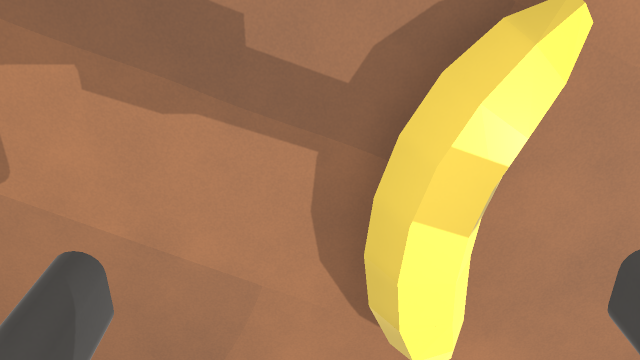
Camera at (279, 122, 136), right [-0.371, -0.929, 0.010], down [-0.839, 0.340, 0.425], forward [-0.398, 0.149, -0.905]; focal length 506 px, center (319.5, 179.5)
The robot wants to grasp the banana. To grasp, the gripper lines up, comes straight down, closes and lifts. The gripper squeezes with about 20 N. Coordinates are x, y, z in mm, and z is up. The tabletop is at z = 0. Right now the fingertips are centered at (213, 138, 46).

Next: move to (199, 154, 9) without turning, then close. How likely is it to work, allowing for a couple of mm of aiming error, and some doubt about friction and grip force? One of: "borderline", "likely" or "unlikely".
likely

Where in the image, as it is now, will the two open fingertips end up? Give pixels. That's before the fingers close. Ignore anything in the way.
(133, 261) and (496, 258)

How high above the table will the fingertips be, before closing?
9 mm

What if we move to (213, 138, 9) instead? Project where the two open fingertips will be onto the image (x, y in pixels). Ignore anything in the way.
(159, 206) and (541, 203)
